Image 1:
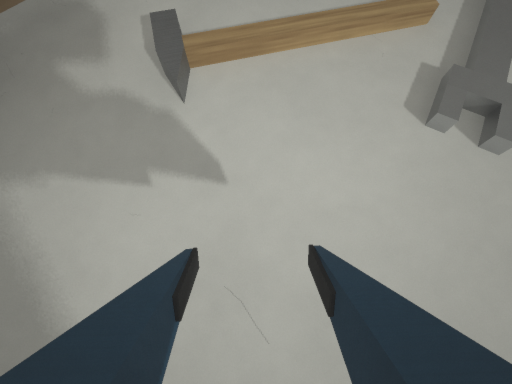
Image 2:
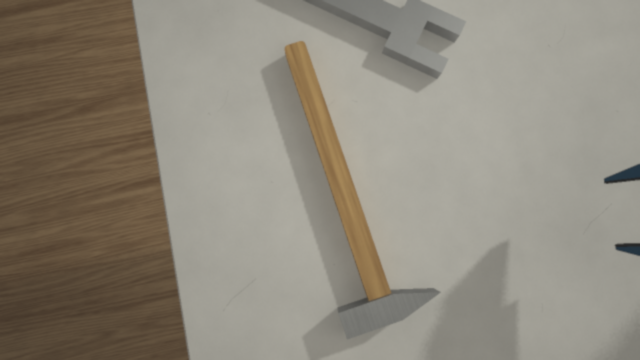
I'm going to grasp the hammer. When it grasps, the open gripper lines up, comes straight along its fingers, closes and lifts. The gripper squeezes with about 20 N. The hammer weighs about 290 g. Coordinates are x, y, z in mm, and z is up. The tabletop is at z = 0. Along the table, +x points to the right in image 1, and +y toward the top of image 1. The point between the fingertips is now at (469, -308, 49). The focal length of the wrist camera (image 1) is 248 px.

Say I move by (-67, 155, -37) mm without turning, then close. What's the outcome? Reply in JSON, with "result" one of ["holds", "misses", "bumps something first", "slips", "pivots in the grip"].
{"result": "holds"}

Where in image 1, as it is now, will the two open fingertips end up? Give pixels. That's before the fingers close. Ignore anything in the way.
(142, 66) and (199, 65)

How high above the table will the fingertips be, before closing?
13 mm

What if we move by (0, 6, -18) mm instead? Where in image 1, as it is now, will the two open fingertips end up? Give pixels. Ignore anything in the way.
(207, 250) and (299, 247)

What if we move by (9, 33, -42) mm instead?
(231, 212) and (304, 211)

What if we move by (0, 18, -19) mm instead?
(209, 226) and (297, 224)
